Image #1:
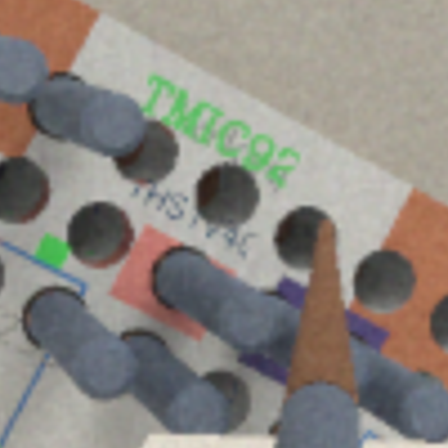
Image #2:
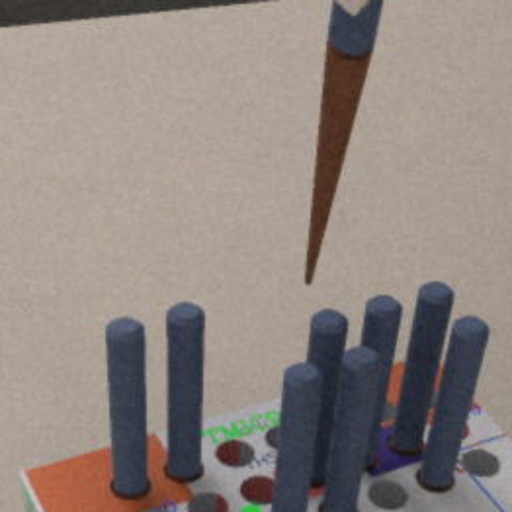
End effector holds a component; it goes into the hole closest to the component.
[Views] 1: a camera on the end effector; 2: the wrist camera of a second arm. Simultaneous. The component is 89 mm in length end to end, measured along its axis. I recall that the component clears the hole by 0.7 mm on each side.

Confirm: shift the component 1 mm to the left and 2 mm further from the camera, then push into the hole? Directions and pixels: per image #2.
No. That move goes the wrong way. Tilt the component's back end 2.4 degrees to the left and 18.1 degrees further from the camera, pivoting on its leading end. Move the component 1 mm to the left and 2 mm nearer to the camera. Then push it straight in.
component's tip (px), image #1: [326, 225]
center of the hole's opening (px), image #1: [226, 195]
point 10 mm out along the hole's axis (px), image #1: [245, 203]
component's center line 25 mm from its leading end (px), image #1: [323, 306]
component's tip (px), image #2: [307, 282]
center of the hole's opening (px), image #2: [284, 438]
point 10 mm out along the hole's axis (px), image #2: [288, 399]
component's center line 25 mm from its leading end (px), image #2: [325, 184]
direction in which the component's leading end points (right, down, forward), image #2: [-0.09, 0.45, 0.89]
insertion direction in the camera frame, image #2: [-0.07, 0.71, 0.70]
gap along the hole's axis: 35 mm
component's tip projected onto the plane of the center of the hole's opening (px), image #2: [292, 430]
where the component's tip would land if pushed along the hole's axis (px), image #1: [250, 195]
